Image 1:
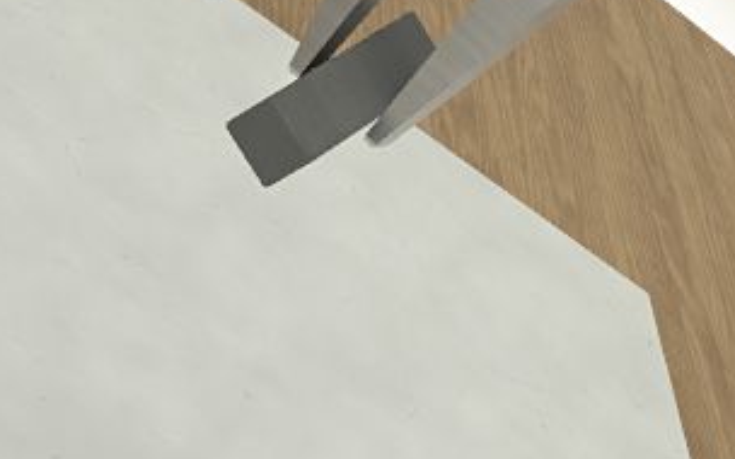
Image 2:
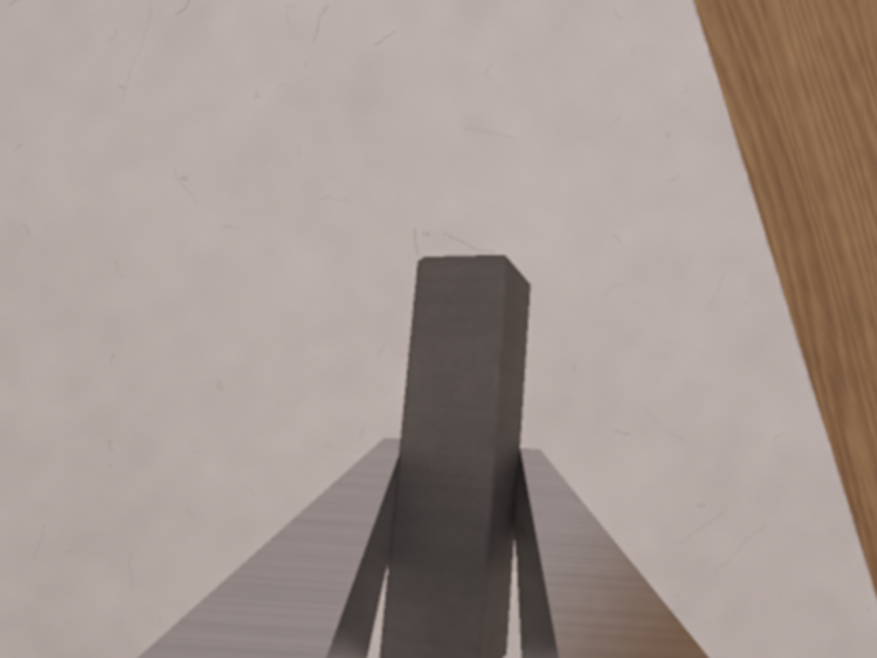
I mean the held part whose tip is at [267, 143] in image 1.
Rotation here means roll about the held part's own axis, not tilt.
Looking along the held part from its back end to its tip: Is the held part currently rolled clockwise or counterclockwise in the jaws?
Counterclockwise
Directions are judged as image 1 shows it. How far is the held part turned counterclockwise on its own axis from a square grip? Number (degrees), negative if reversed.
-20
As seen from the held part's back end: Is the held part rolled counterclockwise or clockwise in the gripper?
Counterclockwise
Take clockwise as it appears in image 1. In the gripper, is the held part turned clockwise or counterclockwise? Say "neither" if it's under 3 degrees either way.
Clockwise
